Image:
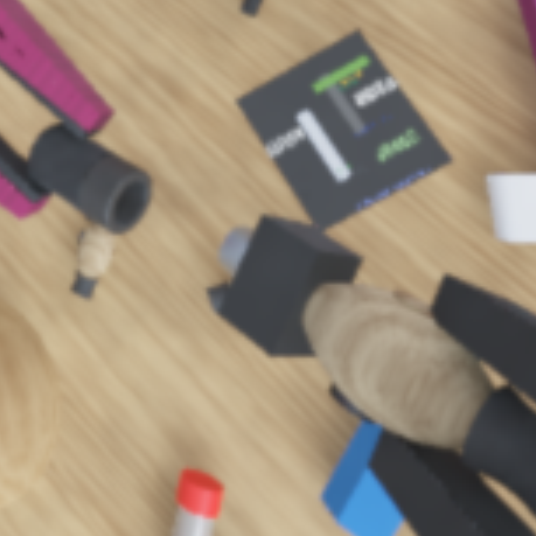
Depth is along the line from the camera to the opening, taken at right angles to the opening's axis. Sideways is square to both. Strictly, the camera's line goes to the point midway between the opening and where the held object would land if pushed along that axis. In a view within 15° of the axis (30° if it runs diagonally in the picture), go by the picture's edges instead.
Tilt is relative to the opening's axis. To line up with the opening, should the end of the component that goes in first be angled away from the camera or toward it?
toward
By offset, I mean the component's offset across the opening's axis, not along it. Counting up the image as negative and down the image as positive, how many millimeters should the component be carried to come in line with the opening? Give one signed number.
+3.6 mm
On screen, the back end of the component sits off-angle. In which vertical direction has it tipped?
Down
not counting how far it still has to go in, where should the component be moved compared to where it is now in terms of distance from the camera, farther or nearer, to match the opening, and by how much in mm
farther, 2.4 mm
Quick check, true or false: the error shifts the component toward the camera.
True
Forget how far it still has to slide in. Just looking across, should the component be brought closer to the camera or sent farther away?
farther away
